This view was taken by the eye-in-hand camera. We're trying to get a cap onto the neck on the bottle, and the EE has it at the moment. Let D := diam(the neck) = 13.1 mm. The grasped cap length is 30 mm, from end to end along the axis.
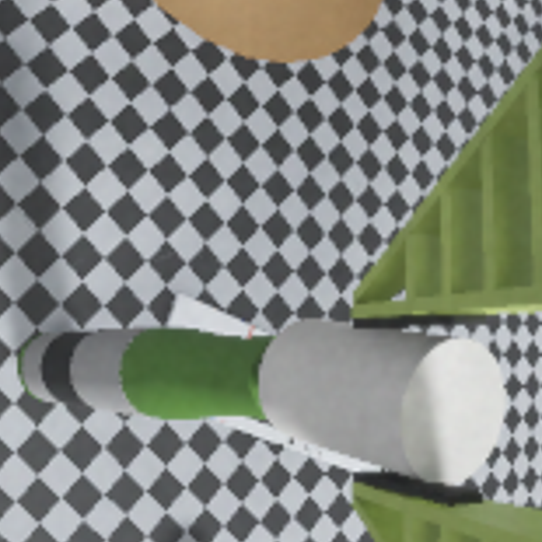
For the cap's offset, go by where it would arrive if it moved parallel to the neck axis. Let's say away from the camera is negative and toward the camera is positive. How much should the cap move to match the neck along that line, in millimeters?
-1.9 mm
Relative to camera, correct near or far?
Far
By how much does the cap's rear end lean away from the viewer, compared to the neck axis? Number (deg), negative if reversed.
-2
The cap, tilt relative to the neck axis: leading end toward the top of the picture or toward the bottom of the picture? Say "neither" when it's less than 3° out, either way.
up
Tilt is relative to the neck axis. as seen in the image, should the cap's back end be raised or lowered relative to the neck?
it should be raised.
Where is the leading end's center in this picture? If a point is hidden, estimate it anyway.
[308, 378]
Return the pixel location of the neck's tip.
[286, 378]
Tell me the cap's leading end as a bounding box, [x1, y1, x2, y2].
[257, 318, 355, 438]
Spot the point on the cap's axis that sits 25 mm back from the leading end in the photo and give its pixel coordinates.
[429, 406]
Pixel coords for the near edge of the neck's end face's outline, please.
[250, 377]
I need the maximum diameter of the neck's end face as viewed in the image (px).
85 px
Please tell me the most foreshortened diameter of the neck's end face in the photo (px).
68 px
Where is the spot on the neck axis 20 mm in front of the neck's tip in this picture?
[374, 382]
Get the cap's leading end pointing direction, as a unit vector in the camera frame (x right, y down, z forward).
[-0.56, -0.11, 0.82]
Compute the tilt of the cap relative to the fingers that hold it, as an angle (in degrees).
11°
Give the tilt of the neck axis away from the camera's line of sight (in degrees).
37°
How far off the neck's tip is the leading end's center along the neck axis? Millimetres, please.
8.0 mm
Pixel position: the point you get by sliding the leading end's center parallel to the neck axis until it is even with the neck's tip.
[276, 377]
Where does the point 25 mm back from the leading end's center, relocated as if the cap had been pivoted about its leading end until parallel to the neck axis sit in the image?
[435, 384]
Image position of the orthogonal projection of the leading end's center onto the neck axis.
[318, 380]
